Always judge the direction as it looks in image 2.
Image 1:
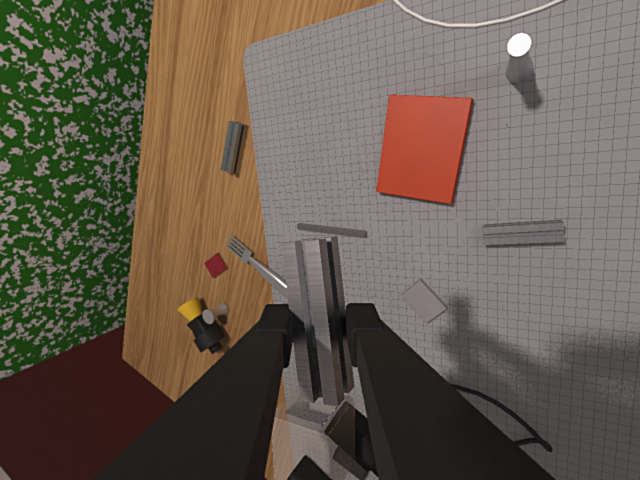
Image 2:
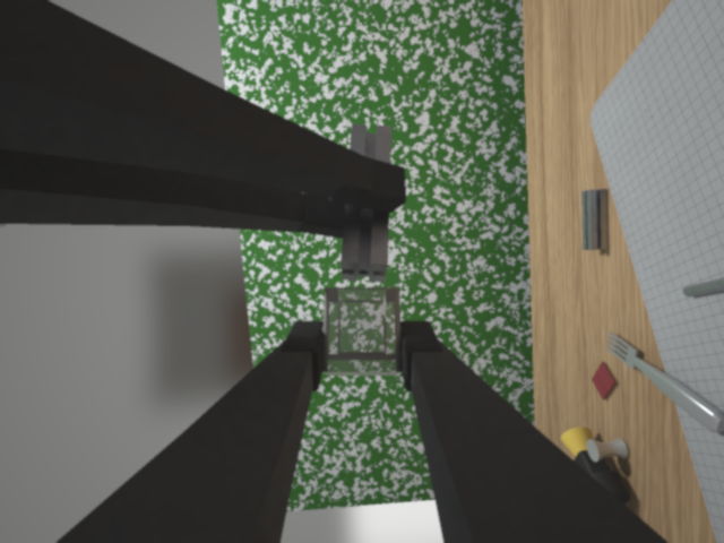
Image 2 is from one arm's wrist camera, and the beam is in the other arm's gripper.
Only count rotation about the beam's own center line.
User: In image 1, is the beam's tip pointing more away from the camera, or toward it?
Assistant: Away
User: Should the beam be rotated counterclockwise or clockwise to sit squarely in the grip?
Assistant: Clockwise
